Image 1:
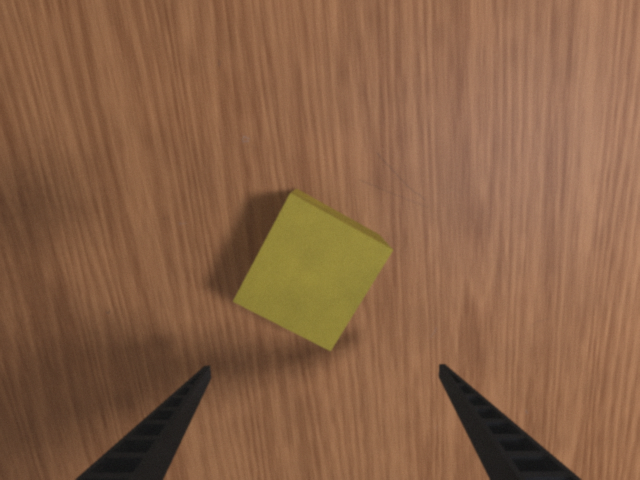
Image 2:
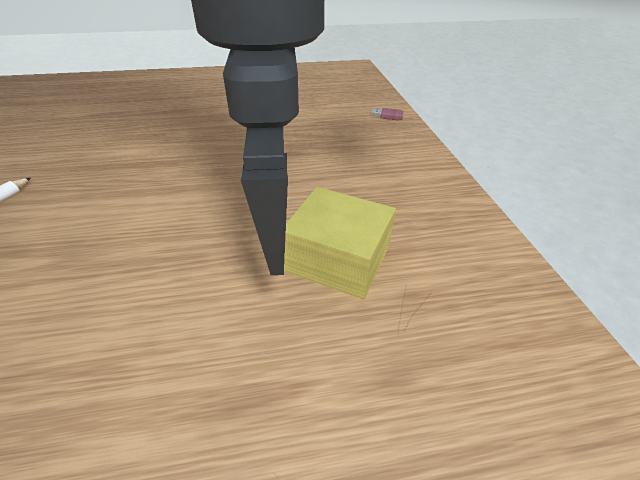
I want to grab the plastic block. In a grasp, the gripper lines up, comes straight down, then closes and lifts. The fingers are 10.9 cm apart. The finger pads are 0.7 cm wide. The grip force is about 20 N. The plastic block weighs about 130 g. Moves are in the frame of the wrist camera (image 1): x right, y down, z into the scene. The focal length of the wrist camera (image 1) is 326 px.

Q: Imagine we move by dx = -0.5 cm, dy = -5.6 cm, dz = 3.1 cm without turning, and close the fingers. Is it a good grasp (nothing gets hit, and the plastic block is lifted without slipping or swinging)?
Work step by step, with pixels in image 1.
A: Open fingertips: (219, 253) and (409, 251)
Their height above the table: 1.3 cm
Way in: clear.
The fingers overlap it by 2.6 cm from their tips.
Width at the pads: 6.9 cm
Once gripped, the pads press on it about 25° from head-on.
Weight: about 130 g
Center of mass: (312, 265), 0.7 cm horizontally from the middle of where it's gripped
The pads can hold that.
Answer: Yes.

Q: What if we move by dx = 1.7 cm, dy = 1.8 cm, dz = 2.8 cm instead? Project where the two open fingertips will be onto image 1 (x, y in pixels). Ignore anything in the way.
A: (256, 383) and (450, 382)

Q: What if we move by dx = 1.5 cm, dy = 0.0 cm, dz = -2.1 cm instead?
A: (228, 393) and (493, 391)

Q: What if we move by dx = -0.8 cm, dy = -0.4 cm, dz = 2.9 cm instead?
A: (214, 344) and (406, 343)

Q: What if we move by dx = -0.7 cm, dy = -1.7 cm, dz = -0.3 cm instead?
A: (194, 338) and (427, 337)

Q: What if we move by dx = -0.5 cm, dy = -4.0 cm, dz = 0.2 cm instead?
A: (202, 288) and (427, 286)

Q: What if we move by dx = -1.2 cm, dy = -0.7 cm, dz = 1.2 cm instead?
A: (195, 348) and (407, 346)

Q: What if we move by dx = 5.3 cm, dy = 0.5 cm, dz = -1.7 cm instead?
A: (321, 401) and (579, 399)
